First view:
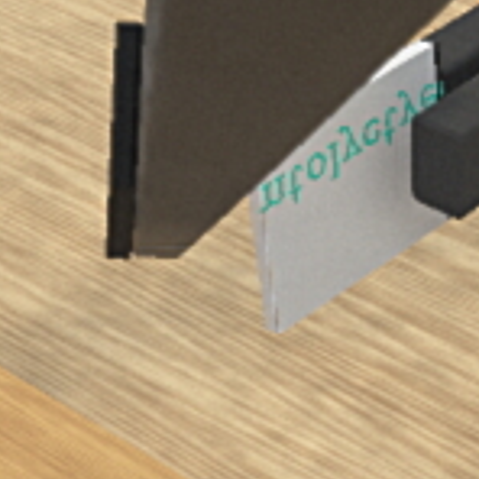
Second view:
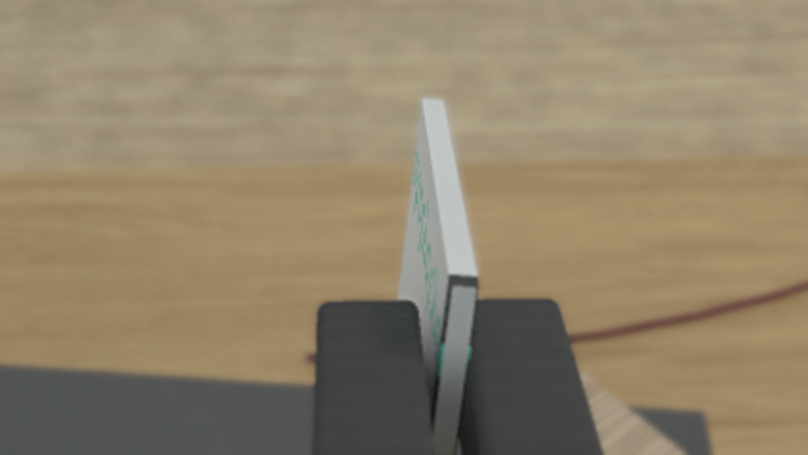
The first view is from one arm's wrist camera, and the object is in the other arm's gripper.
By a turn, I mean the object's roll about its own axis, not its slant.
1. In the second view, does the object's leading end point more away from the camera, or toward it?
Away
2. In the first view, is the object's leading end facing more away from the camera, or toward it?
Toward
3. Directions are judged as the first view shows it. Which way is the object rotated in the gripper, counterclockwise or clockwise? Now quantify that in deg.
Counterclockwise, 6°
